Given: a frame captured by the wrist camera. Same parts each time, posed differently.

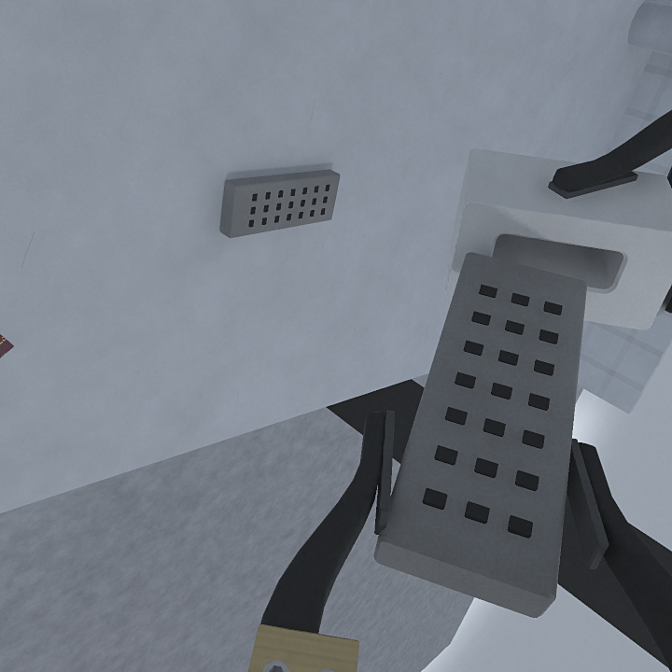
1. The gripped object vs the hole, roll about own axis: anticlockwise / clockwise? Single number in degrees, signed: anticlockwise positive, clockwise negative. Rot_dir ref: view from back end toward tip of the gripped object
-2

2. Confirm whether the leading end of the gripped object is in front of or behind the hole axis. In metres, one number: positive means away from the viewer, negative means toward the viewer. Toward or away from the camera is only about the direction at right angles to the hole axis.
+0.0016

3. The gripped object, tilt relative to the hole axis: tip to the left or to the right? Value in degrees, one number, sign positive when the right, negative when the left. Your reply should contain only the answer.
+9

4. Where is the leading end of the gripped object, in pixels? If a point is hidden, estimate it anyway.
[521, 280]

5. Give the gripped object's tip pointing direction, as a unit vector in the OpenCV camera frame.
[0.32, -0.69, 0.65]

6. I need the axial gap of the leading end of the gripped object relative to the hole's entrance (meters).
0.0052

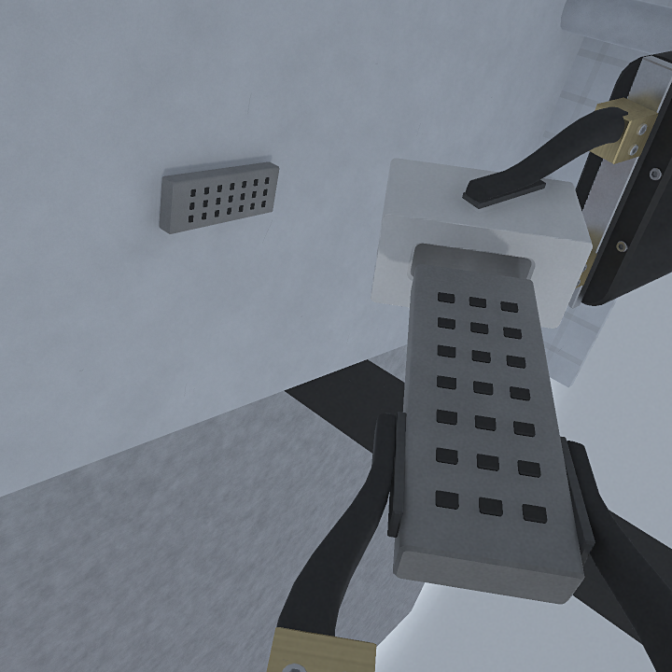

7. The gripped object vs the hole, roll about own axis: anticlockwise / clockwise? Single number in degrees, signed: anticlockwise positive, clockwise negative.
0

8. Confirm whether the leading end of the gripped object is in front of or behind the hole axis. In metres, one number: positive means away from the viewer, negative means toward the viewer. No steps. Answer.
0.0000

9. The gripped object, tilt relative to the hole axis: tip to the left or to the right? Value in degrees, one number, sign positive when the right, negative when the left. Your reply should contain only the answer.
0

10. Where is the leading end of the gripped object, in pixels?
[470, 286]

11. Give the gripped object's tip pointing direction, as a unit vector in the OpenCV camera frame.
[0.13, -0.66, 0.74]

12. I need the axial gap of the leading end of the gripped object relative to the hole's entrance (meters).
0.0094

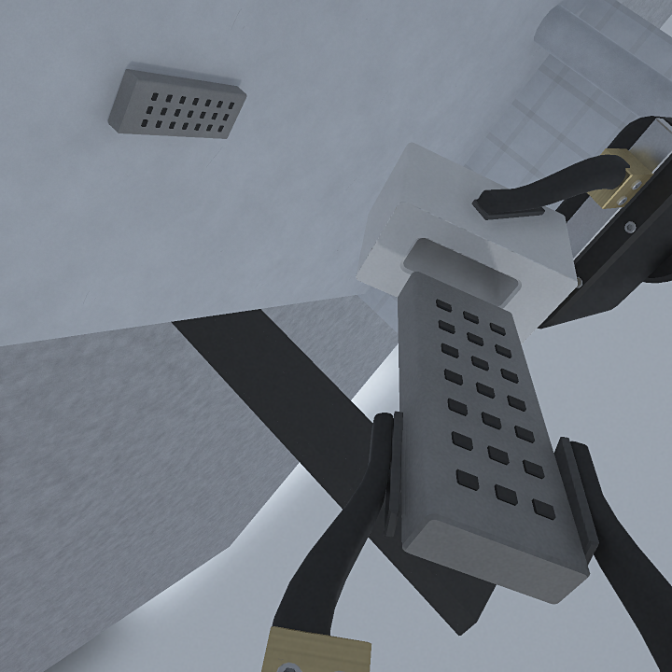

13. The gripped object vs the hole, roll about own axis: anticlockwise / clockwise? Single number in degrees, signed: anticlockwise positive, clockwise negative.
0

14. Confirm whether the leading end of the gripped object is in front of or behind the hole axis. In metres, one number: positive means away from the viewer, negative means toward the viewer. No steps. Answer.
+0.0037

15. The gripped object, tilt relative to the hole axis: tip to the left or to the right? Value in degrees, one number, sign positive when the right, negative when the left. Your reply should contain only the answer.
-6

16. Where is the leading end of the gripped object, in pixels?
[454, 306]

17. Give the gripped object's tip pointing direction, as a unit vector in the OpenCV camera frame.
[0.07, -0.56, 0.83]

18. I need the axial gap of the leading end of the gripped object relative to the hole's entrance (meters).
0.0121

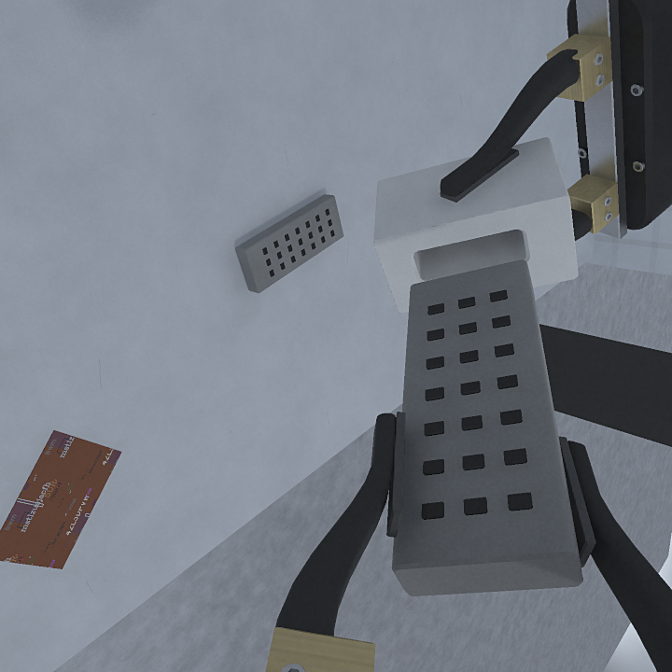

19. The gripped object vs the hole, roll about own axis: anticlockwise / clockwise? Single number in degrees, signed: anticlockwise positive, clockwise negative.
+2

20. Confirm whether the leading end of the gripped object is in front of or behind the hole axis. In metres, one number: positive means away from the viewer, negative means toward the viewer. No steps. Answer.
-0.0071

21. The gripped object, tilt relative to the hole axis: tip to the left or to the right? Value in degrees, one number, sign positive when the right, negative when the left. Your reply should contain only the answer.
+2

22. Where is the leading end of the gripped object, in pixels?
[470, 286]

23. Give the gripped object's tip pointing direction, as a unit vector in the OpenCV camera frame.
[0.13, -0.66, 0.74]

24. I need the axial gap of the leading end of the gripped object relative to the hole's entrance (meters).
0.0244

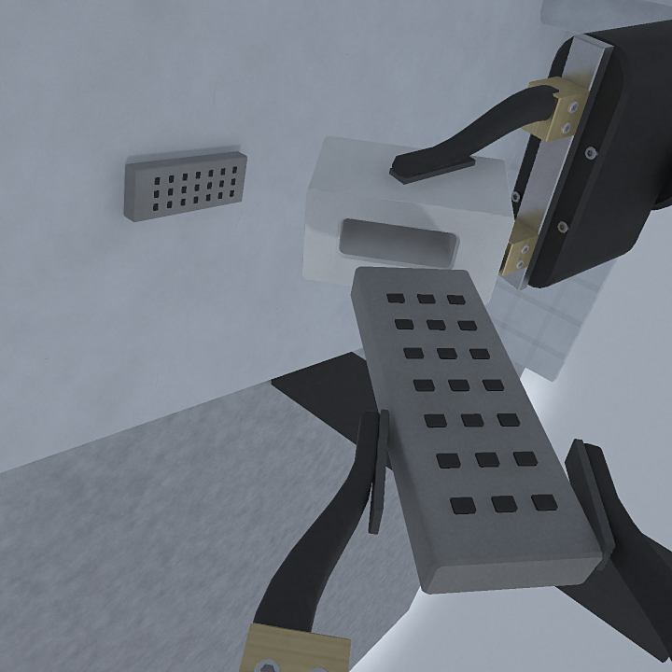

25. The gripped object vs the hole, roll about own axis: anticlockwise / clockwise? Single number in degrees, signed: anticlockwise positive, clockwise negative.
-3

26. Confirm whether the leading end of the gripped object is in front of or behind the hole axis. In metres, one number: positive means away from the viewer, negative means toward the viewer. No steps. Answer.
+0.0048

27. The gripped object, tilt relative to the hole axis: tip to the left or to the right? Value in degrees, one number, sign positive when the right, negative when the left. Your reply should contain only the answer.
-15

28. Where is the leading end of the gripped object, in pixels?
[409, 283]

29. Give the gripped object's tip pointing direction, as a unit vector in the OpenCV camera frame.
[-0.13, -0.67, 0.73]

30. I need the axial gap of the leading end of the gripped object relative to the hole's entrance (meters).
0.0145

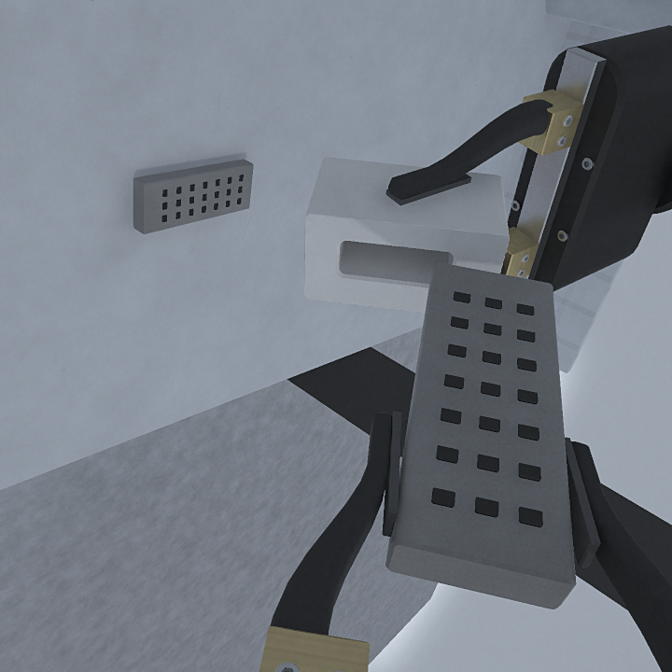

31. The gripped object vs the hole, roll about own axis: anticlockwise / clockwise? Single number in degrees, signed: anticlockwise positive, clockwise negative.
-2

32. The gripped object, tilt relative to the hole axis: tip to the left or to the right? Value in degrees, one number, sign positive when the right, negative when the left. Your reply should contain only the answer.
+4

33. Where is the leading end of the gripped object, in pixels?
[489, 287]

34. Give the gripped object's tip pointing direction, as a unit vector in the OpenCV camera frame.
[0.20, -0.66, 0.73]

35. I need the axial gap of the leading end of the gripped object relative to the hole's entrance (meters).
0.0120

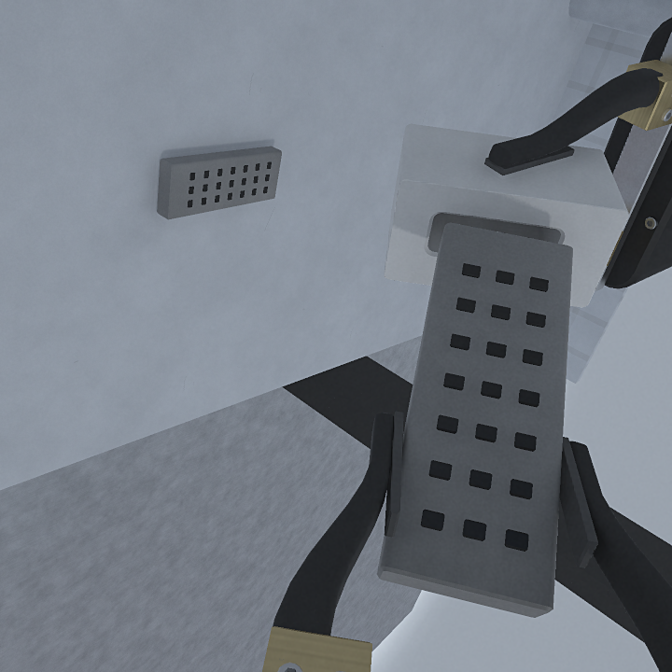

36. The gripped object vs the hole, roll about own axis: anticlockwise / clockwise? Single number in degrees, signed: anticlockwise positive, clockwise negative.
0

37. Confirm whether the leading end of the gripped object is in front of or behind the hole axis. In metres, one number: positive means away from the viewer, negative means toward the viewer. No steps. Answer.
-0.0012

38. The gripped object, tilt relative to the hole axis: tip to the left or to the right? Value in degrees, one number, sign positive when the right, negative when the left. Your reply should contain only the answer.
+10

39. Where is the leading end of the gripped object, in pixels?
[504, 246]

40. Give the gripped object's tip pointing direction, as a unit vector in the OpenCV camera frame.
[0.23, -0.84, 0.49]

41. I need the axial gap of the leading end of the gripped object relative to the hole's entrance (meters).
0.0047

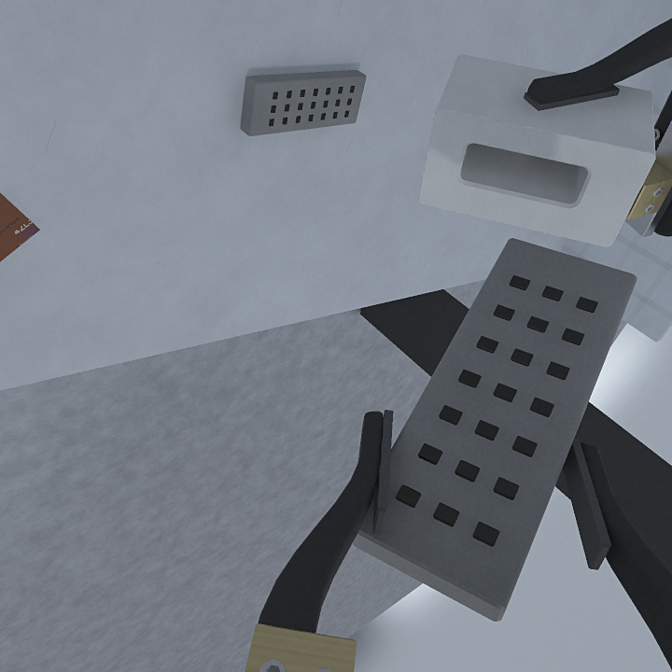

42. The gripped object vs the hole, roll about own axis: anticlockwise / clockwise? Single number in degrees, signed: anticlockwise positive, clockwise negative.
+7

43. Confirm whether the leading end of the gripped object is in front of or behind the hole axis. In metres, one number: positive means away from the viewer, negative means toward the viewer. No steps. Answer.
+0.0114

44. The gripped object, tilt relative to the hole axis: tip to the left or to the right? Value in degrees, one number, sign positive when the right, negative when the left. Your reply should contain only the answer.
+14

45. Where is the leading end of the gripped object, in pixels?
[567, 268]

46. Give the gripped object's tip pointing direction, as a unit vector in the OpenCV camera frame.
[0.50, -0.73, 0.47]

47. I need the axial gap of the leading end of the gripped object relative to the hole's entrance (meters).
0.0311
